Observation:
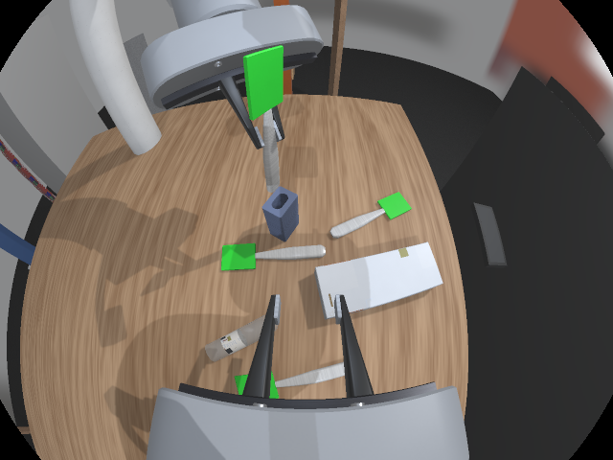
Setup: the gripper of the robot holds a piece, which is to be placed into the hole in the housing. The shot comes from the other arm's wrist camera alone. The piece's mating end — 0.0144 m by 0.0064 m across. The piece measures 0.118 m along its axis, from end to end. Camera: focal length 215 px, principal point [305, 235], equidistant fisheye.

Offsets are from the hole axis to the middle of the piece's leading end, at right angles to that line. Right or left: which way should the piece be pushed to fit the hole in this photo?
It should be pushed to the right.
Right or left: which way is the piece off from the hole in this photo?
It's off to the left.
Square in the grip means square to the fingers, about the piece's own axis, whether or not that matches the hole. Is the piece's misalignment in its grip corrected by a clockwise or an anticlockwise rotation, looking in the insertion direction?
Clockwise
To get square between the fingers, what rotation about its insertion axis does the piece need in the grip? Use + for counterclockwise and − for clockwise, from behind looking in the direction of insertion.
-29°
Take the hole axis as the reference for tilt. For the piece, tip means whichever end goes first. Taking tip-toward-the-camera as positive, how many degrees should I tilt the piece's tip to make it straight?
-3 degrees
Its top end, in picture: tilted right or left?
right
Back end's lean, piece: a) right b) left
a
